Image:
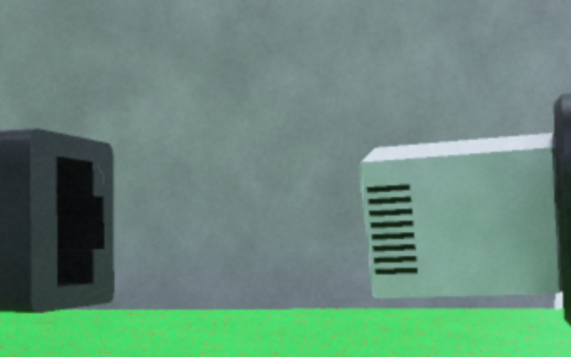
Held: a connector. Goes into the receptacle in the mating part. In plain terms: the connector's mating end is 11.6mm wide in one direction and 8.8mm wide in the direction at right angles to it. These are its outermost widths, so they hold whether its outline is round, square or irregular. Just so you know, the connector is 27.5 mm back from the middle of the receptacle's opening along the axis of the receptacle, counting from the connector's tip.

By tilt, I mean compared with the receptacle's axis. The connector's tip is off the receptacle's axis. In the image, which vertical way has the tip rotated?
Down
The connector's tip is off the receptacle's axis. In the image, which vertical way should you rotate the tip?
Up
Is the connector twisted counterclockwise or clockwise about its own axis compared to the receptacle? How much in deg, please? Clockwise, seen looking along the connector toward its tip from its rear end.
Counterclockwise, 15 degrees
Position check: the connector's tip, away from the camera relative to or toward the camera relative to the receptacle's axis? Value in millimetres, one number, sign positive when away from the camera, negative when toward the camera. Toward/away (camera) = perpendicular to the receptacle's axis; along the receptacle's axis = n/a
2.3
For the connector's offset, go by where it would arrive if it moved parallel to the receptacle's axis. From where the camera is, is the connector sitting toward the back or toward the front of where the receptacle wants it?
back
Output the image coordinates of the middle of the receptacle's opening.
[75, 222]
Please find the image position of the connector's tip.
[372, 221]
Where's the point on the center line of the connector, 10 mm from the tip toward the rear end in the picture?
[493, 215]
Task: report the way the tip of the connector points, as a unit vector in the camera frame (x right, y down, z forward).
[-0.93, 0.04, 0.36]
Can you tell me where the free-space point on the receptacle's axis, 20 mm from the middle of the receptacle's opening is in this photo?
[280, 219]
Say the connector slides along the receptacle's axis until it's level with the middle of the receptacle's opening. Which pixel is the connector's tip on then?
[87, 224]
